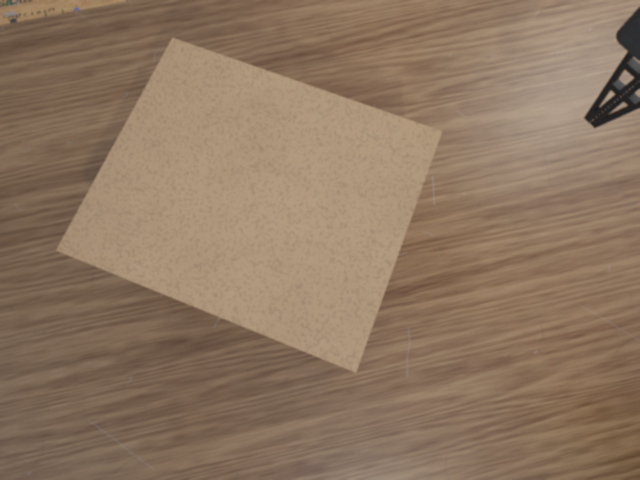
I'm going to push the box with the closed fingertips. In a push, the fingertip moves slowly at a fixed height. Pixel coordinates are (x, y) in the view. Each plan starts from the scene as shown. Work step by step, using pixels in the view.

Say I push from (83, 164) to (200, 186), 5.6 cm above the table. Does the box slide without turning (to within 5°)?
Center of mass: (265, 211)
Looking along the push, its line passes 0.4 cm left of the center of mass.
That leaves almost no lever to turn it.
Answer: Yes

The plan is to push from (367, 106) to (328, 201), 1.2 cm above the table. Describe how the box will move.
Center of mass: (265, 211)
Looking along the push, its line passes 3.2 cm left of the center of mass.
Pushing on the left turns it clockwise.
Answer: It slides, and turns clockwise by about 15° (seen from above).

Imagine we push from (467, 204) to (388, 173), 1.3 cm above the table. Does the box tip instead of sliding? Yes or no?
Center of mass: (265, 211)
The push is 1.3 cm up, and the edge of the base is 9.6 cm past the center of mass.
Tipping takes table friction over about 7.4, and most tables have less.
Answer: No
